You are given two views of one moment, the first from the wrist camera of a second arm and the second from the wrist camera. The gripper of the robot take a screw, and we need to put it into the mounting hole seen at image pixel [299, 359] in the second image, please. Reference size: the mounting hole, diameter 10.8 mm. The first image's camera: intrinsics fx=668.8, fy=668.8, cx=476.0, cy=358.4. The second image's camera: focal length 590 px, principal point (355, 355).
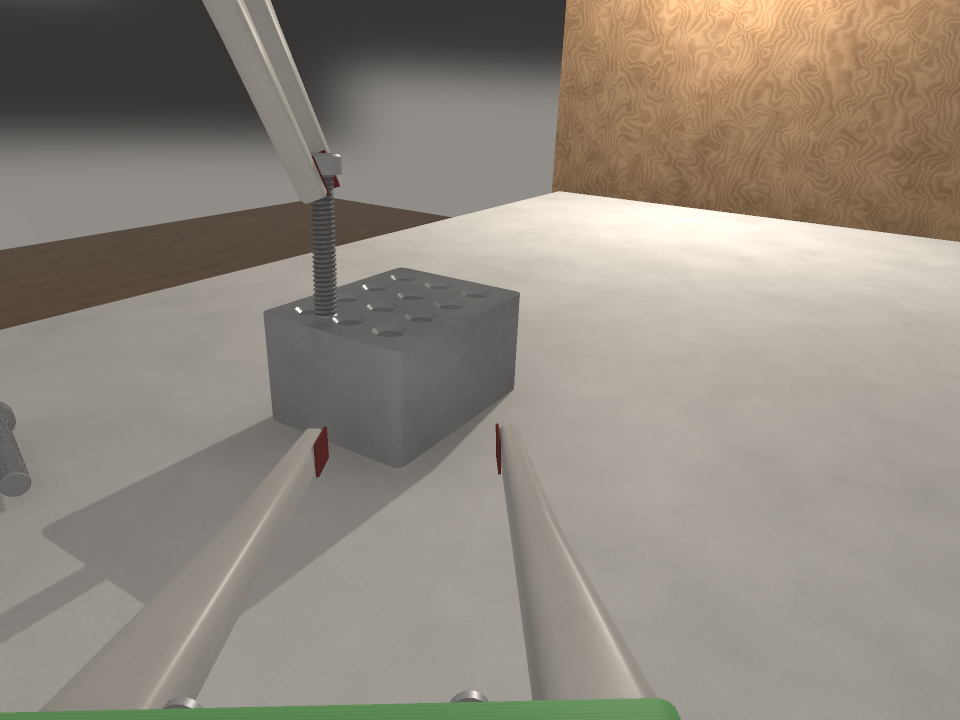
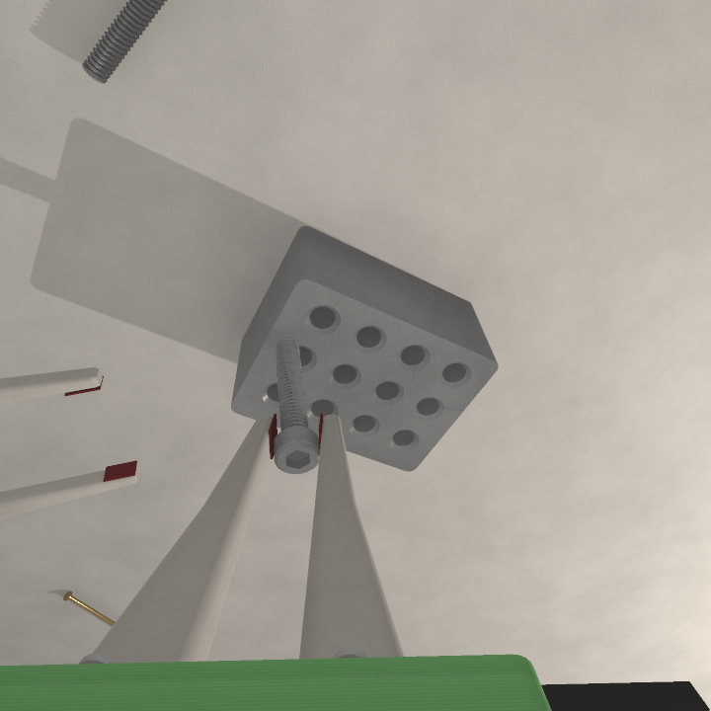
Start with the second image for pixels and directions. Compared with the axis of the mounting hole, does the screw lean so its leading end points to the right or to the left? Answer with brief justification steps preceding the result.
Leading end at (287, 347)
50 mm back along its center line: (294, 428)
If it were straight, that would be at (282, 429)
The difference has a component of 12.0 px to the right
At about 2.88 px/mm, that's 12.0 / 2.88 = 4.2 mm
Its tail end leans asin(4.2 / 50) = 5° that way, so its leading end points to the left
Final answer: Left
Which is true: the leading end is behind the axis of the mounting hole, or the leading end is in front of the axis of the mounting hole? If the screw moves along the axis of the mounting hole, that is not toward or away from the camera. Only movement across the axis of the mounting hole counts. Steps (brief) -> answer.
The second image: leading end at (287, 347), mounting hole at (299, 359)
The first image: leading end at (326, 315), mounting hole at (349, 319)
Let g be the gap along the axis, d the offset away from the second image's camera, and s the offset to the right in the second image
s ≈ -5.4 mm
In the second image it looks -5.0 mm out along the axis: 0.59 g + 0.81 d + 0.01 s = -5.0
In the first image it looks 1.9 mm out along the axis: 0.94 g - 0.11 d + 0.31 s = 1.9
Solving: g = 2.8 mm, d = -8.2 mm
Final answer: In front
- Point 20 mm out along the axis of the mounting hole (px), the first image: (347, 274)
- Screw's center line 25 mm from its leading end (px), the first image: (324, 256)
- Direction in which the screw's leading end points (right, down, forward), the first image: [-0.04, 0.95, 0.31]
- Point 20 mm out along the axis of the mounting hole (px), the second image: (298, 388)
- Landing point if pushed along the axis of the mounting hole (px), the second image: (287, 343)
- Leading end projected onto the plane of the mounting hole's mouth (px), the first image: (326, 322)
